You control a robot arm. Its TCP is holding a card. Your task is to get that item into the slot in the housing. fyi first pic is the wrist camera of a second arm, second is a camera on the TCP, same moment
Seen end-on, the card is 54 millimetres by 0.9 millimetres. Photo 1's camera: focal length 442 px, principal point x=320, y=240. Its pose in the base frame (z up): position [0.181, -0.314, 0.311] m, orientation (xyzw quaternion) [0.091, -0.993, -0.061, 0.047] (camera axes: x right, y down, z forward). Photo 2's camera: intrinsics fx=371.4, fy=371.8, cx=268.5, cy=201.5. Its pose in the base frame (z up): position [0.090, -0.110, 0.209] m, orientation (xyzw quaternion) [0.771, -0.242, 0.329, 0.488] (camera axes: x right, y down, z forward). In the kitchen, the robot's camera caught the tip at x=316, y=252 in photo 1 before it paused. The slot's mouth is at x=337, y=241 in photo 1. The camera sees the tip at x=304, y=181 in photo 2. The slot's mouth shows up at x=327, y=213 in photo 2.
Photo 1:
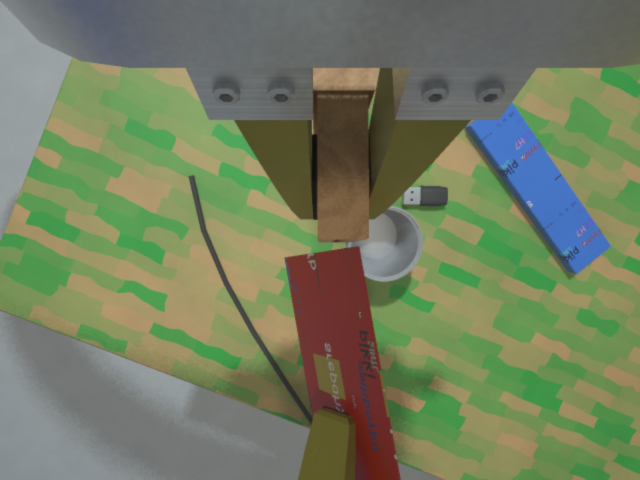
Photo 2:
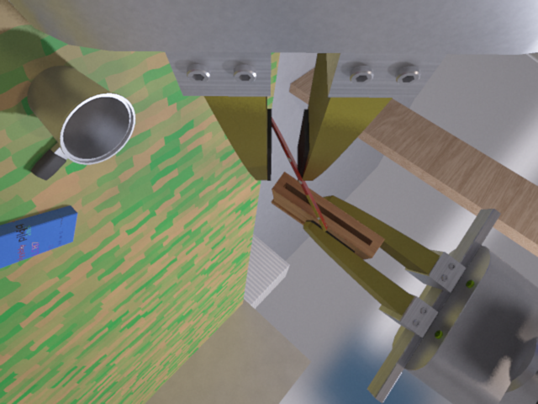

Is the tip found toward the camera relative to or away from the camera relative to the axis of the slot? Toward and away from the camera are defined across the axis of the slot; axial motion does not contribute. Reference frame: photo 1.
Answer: Away

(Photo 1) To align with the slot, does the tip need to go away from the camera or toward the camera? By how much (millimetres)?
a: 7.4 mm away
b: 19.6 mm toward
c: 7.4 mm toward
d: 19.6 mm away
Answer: b

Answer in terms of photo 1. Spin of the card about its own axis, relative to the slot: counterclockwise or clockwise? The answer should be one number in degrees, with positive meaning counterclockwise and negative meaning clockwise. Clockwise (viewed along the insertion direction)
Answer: -29.3

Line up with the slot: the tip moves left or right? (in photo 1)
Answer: Right

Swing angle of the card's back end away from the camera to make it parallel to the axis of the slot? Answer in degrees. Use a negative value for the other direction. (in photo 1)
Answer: -0.4

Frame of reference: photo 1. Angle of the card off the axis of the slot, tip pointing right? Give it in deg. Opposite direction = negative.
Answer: -10.0

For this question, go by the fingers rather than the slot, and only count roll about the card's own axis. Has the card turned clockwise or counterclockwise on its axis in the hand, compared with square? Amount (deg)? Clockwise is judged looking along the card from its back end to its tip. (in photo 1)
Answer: Counterclockwise, 26.6 degrees
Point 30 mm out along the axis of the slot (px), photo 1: x=337, y=336
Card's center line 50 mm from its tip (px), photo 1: x=340, y=390
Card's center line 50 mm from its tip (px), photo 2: x=296, y=169
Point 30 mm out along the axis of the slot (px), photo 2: x=333, y=203
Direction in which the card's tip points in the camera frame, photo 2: [0.16, 0.05, 0.99]
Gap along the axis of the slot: 3.7 mm
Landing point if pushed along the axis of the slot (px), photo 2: x=304, y=183
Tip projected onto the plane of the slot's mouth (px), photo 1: x=316, y=242
